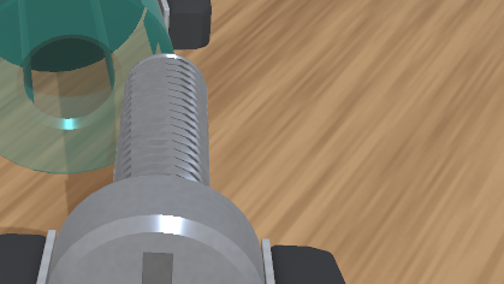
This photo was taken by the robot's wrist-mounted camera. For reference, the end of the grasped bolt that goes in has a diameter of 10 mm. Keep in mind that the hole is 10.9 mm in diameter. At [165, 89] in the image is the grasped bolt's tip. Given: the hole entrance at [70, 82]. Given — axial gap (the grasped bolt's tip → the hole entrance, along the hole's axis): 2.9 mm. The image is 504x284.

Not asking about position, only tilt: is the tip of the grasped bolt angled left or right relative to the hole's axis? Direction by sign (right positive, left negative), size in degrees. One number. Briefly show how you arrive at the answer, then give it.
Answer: Tip at [165, 89]
30 mm back along its center line: [159, 233]
If it were straight, that would be at [210, 240]
The difference has a component of 48.9 px left
At about 10.56 px/mm, that's 48.9 / 10.56 = 4.6 mm
Its tail end leans asin(4.6 / 30) = 9° that way, so its tip points right
Final answer: +9
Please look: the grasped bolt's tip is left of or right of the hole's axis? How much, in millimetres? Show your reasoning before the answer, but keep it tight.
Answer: Tip at [165, 89], hole at [70, 82]
Gap along the axis ≈ 2.9 mm
Pushed straight in, it lands at [162, 77]
Its miss has a component of 91.0 px right
Scale that way ≈ 8.39 px/mm
Offset = 91.0 / 8.39 = 10.8 mm
Final answer: right, 10.8 mm
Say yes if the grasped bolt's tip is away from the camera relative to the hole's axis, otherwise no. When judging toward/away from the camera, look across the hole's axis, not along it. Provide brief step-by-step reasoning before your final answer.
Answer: Tip at [165, 89], hole at [70, 82]
Gap along the axis ≈ 2.9 mm
Pushed straight in, it lands at [162, 77]
Its miss has a component of 15.3 px away from the camera
Scale that way ≈ 7.36 px/mm
Offset = 15.3 / 7.36 = 2.1 mm
Final answer: yes
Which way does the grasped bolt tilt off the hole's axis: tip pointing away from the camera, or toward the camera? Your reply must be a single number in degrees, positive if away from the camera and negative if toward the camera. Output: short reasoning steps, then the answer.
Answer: If it were straight, the grasped bolt would be seen about 30° from end-on
It's seen about 27° from end-on
Its tail end leans 30 - 27 = 3° toward the camera, so its tip points away from the camera
Final answer: +3
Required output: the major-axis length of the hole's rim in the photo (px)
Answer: 92 px
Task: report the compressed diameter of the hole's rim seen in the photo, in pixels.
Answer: 80 px
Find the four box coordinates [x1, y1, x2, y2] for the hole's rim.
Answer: [24, 41, 115, 122]
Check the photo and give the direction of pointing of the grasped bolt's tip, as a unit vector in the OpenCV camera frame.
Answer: [0.00, -0.36, 0.93]
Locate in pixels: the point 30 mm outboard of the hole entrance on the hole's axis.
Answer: [92, 231]
